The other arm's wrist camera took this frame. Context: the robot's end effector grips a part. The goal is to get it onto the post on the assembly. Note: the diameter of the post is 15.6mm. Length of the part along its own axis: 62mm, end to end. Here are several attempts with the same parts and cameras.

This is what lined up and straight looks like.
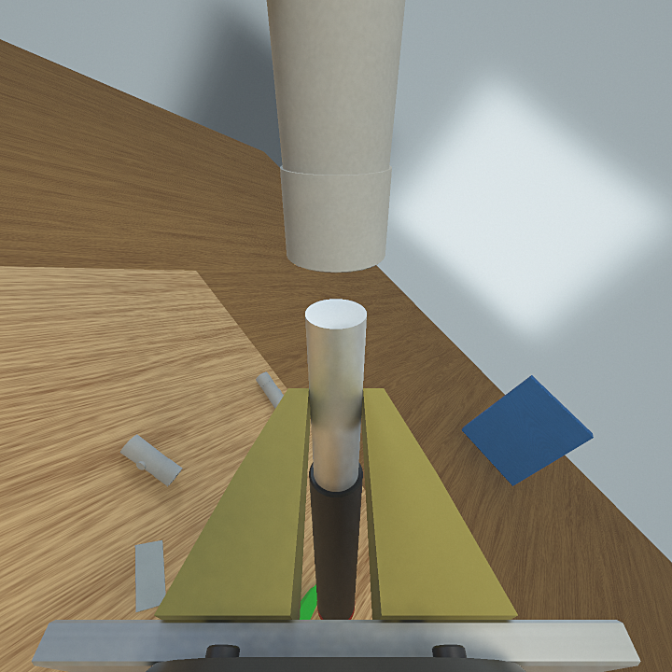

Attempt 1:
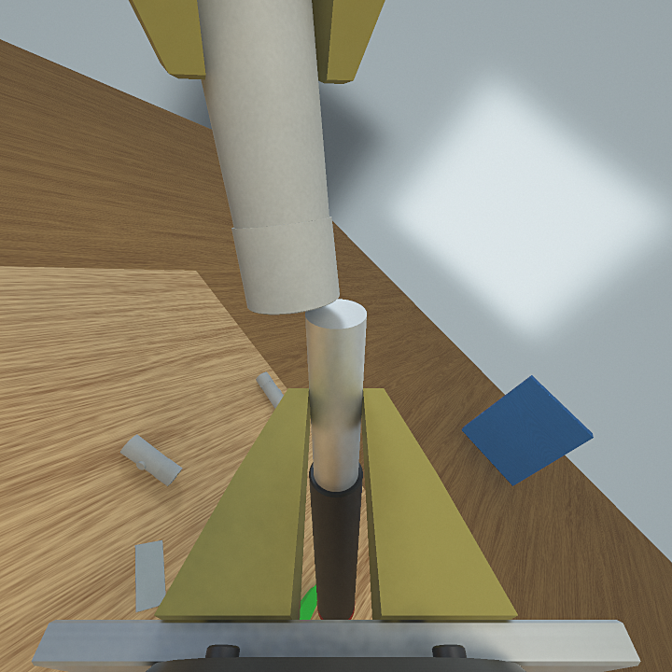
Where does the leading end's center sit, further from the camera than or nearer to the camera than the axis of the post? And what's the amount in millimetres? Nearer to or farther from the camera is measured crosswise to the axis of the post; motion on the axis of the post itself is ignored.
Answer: nearer, 0.5 mm
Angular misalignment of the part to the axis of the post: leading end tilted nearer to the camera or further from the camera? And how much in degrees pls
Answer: nearer, 12°

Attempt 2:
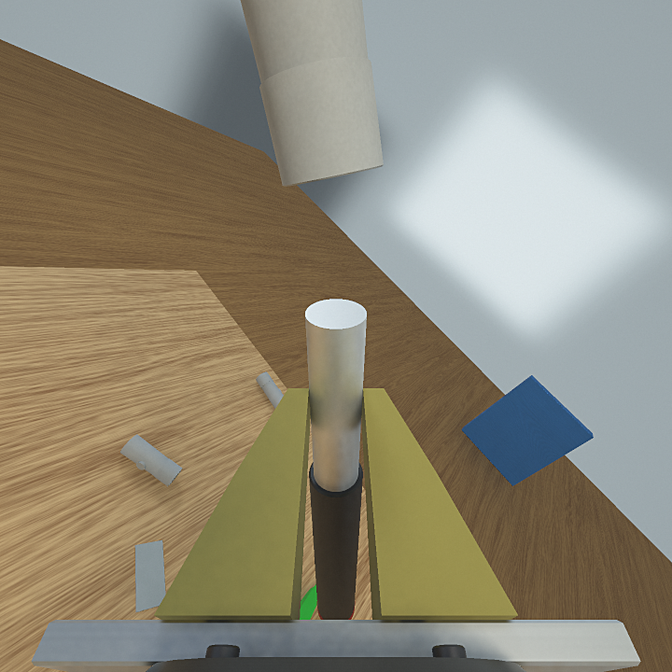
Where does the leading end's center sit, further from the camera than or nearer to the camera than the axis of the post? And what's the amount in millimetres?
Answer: further, 6.1 mm
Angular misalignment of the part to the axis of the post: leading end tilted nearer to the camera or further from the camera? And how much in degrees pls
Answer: nearer, 7°

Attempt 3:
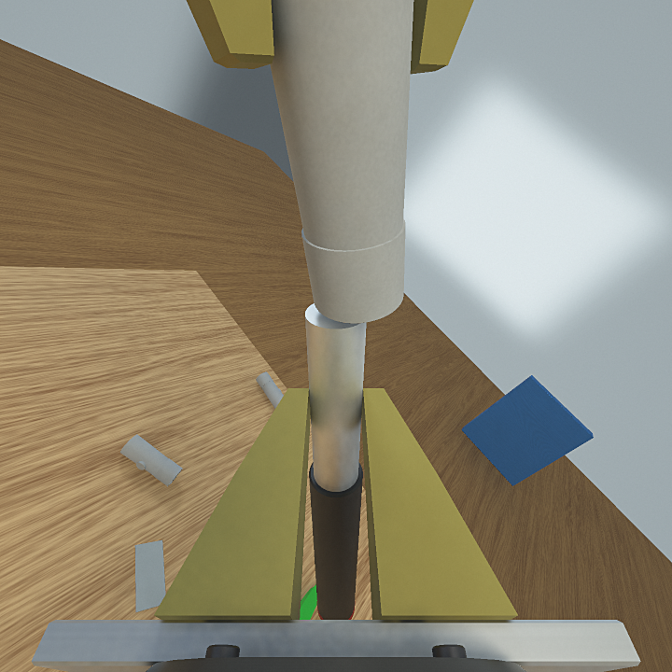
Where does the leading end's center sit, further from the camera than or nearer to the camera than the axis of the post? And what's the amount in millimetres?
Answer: further, 1.8 mm
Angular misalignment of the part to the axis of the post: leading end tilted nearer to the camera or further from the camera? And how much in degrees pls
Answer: further, 9°

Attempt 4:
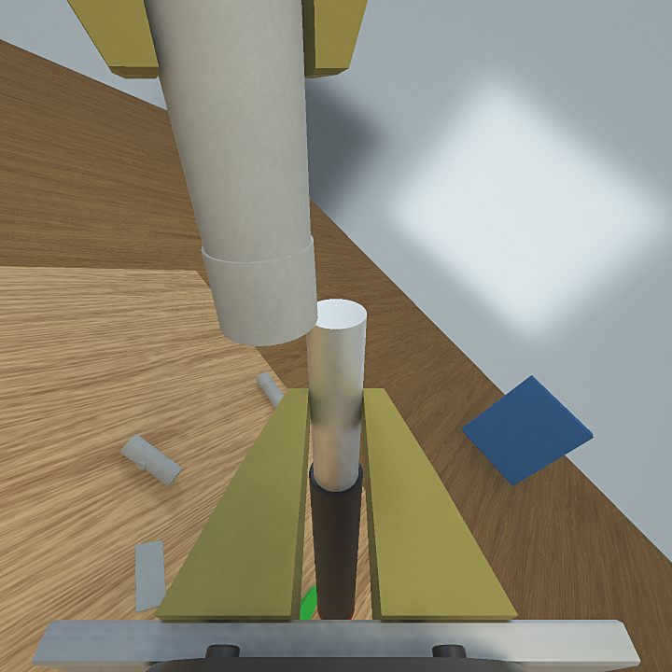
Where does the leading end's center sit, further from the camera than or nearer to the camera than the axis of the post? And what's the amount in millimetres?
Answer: nearer, 5.6 mm
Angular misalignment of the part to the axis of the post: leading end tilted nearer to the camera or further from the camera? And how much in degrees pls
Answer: further, 1°
